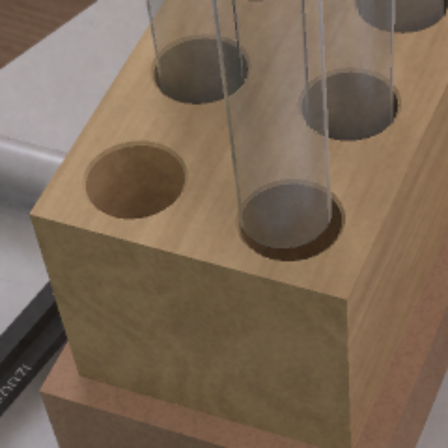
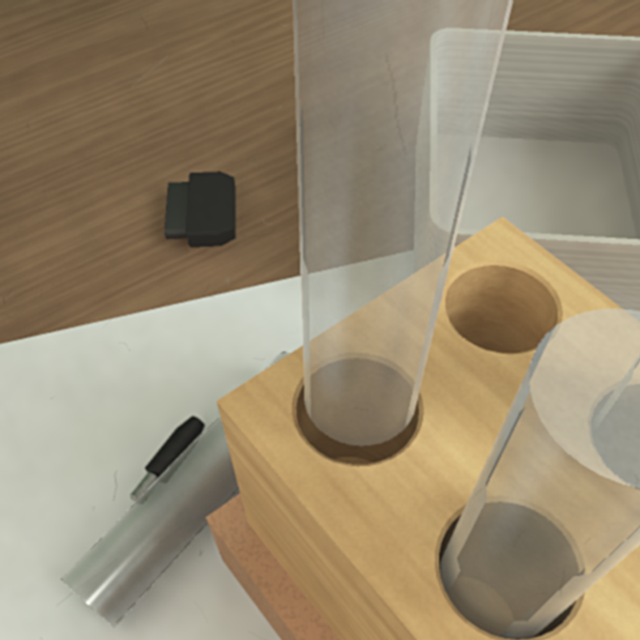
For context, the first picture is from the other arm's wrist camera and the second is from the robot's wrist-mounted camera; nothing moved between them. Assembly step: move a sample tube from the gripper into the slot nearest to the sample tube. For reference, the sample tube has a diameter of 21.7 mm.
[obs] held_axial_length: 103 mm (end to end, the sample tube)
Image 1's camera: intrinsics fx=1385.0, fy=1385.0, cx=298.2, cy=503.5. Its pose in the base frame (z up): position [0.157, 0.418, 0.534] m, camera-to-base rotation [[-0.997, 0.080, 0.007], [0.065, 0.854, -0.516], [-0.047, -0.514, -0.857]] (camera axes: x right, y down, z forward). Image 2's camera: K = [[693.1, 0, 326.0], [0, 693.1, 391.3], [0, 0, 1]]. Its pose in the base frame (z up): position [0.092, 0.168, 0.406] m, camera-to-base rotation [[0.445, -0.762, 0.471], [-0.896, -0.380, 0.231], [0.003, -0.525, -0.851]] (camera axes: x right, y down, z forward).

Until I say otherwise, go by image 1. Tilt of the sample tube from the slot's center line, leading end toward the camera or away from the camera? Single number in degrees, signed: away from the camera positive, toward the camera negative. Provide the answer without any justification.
0
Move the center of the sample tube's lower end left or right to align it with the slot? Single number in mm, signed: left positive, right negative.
-1.1
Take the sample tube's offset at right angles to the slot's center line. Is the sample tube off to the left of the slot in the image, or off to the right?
It's off to the left.
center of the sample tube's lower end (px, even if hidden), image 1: (285, 216)
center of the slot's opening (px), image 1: (290, 219)
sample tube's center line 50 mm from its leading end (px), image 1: (271, 44)
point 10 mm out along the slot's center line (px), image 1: (288, 189)
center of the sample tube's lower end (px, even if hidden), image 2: (360, 398)
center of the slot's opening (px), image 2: (357, 406)
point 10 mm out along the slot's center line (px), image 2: (359, 379)
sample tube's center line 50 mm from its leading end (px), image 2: (379, 204)
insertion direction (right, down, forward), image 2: [0.00, 0.52, 0.85]
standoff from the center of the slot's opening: 1.4 mm
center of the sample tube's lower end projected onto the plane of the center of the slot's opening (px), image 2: (359, 402)
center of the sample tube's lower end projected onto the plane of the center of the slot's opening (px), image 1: (285, 220)
